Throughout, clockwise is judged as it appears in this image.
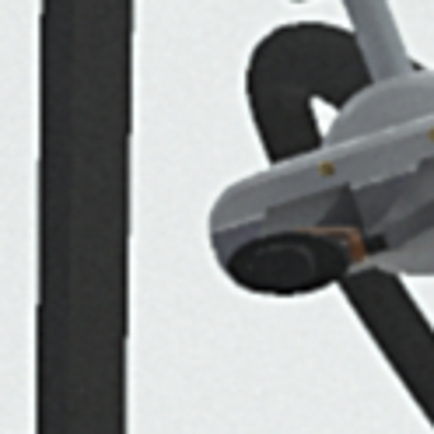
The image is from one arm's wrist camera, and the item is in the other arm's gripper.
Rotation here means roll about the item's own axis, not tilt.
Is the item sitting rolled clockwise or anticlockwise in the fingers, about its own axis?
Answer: clockwise
